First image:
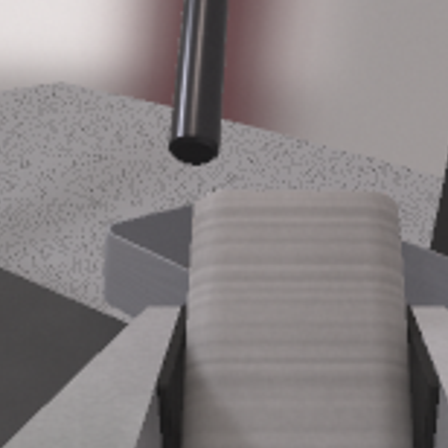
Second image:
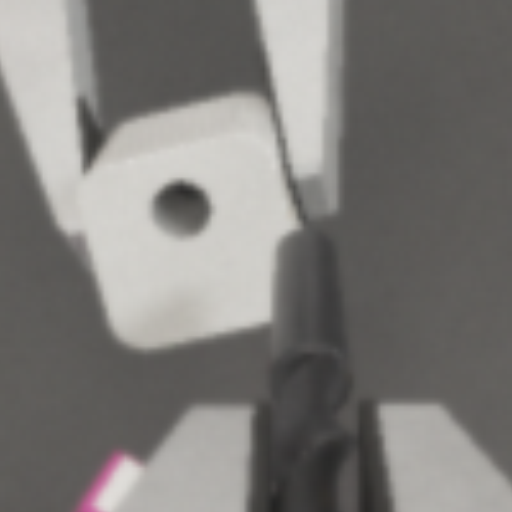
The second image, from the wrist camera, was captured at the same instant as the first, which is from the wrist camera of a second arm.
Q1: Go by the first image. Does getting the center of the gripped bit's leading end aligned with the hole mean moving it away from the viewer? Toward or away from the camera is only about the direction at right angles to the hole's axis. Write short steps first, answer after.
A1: The first image: leading end at (194, 153), hole at (296, 221)
The second image: leading end at (305, 257), hole at (181, 210)
Let g be the gap along the axis, d the offset away from the first image's camera, and s the offset to the right in the first image
s ≈ -14.8 mm
In the first image it looks 10.4 mm out along the axis: 0.87 g - 0.49 d - 0.04 s = 10.4
In the second image it looks 1.1 mm out along the axis: 0.25 g + 0.79 d + 0.56 s = 1.1
Solving: g = 15.2 mm, d = 7.1 mm
Answer: no
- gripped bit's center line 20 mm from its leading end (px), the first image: (201, 54)
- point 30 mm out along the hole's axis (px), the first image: (294, 53)
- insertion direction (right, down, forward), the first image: [0.00, 0.91, -0.43]
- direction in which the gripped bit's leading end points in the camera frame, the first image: [0.00, 0.91, -0.43]
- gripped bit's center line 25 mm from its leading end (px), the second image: (308, 321)
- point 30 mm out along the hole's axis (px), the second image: (161, 274)
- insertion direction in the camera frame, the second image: [-0.01, -0.37, 0.93]
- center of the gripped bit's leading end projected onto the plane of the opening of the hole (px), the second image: (304, 225)
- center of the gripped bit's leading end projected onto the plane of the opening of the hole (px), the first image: (188, 242)
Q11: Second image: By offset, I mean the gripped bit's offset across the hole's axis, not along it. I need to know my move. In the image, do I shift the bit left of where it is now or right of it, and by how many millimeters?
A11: Left of it, 16.2 mm
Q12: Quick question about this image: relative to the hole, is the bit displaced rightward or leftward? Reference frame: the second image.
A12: It's displaced rightward.
